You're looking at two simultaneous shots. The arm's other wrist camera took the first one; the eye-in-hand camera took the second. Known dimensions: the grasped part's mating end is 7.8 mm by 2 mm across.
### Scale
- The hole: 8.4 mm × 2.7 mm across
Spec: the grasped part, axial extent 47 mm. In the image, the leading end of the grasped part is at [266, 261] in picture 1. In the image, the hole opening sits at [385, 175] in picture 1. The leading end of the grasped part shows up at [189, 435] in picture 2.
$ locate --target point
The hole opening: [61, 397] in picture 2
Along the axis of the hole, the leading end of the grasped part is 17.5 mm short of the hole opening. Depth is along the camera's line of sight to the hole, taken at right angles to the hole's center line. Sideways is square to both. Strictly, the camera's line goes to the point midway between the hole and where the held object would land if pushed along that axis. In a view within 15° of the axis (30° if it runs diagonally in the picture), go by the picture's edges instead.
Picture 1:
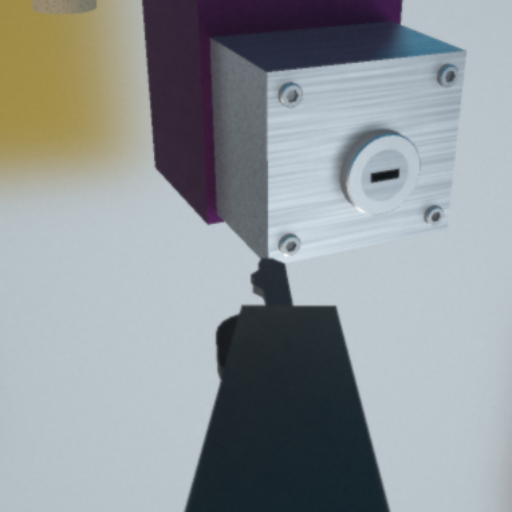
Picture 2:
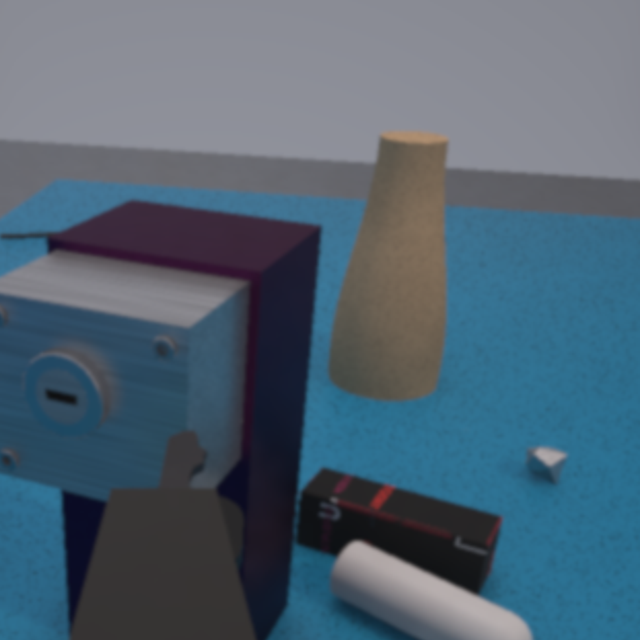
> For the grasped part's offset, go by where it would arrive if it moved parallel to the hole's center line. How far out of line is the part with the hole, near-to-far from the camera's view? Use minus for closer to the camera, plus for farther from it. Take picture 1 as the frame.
-24.2 mm

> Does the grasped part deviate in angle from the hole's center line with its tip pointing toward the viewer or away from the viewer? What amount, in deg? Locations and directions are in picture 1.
15 degrees away

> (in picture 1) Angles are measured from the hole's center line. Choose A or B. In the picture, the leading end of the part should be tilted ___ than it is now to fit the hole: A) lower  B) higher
A

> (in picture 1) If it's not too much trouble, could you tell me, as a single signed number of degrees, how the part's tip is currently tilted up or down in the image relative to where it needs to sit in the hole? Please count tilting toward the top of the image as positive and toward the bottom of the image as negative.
+13°

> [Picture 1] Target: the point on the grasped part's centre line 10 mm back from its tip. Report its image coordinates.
[269, 283]

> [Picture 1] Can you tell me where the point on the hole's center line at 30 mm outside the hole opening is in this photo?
[453, 221]

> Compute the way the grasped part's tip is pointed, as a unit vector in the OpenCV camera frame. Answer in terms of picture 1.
[-0.13, -0.49, 0.86]

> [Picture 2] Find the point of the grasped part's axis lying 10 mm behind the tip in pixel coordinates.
[185, 460]

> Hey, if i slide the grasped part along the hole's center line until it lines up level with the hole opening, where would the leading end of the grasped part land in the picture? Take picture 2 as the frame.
[223, 402]

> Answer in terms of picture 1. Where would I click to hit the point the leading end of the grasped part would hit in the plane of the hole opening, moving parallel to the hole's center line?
[236, 230]

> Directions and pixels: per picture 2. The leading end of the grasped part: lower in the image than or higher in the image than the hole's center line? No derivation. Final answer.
Lower

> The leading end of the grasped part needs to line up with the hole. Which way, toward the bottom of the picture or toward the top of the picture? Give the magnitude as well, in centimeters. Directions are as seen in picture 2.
2.37 cm up
